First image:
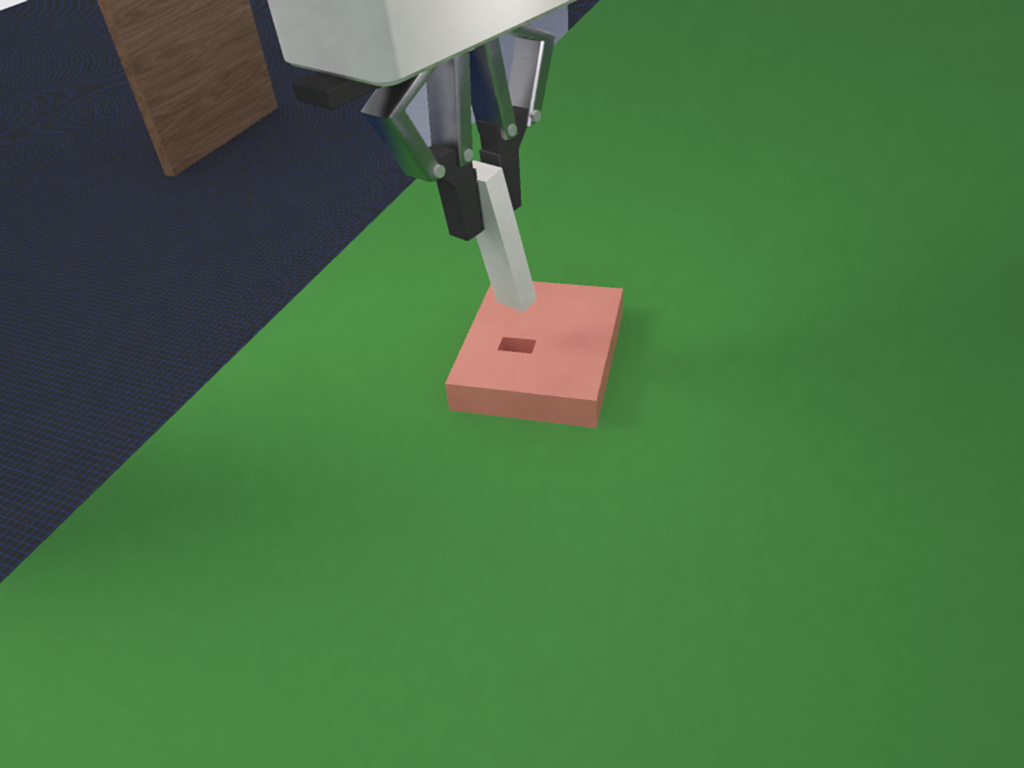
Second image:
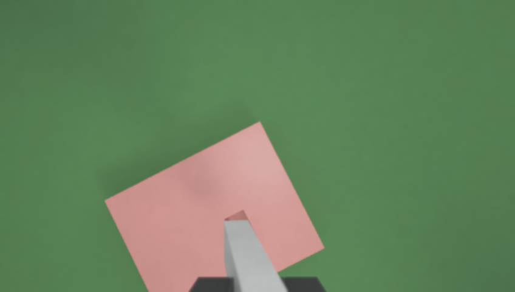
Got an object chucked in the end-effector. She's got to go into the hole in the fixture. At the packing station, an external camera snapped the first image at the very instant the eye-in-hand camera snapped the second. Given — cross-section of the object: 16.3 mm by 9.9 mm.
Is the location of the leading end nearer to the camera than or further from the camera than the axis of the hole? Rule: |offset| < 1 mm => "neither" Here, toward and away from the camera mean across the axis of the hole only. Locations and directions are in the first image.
neither

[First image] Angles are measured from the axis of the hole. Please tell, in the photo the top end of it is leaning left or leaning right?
left

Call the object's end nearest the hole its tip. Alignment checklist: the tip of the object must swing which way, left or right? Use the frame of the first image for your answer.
left

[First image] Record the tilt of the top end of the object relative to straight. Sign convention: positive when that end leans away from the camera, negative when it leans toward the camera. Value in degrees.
-5°

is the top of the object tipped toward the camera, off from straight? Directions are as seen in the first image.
yes

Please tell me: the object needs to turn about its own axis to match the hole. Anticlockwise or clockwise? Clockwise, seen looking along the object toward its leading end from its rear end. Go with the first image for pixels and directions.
Anticlockwise

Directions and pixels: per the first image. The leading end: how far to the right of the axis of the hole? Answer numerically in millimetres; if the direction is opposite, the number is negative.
+1.5
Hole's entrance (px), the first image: (517, 345)
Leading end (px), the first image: (516, 300)
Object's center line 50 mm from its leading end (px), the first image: (490, 210)
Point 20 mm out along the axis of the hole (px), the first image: (514, 311)
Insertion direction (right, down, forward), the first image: [0.07, 0.75, 0.66]
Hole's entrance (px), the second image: (241, 229)
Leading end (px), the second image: (235, 239)
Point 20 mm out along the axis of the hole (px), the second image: (238, 239)
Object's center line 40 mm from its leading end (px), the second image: (248, 279)
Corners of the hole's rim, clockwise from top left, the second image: (224, 219), (243, 209), (259, 240), (239, 250)
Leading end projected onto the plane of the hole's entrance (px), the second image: (240, 227)
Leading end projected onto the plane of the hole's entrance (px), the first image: (520, 345)
